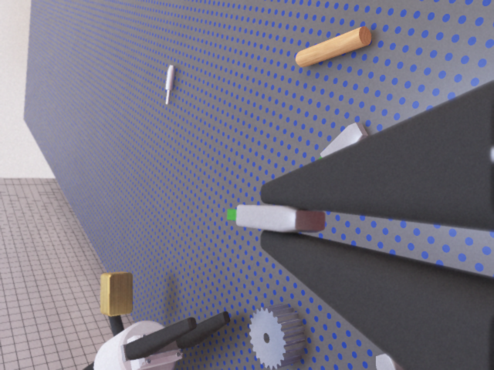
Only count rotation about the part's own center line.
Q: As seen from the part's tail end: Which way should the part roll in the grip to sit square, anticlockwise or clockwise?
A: Anticlockwise
